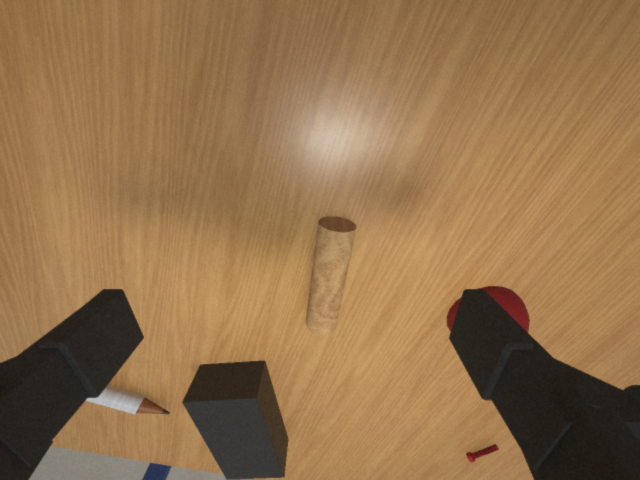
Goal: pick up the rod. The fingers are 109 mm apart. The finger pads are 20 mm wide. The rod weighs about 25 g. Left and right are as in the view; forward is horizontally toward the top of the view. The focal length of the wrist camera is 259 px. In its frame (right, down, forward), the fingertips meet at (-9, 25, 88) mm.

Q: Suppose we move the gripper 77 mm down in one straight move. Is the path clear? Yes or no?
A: Yes

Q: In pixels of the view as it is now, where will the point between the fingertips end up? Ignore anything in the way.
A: (306, 224)

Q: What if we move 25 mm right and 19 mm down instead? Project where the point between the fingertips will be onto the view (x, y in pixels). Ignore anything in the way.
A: (359, 281)

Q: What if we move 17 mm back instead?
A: (296, 348)

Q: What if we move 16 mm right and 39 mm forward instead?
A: (346, 207)

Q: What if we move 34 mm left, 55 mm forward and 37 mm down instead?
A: (205, 130)

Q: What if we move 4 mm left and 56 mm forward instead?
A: (265, 139)

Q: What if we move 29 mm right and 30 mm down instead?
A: (365, 266)

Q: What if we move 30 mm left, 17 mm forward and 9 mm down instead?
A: (206, 257)
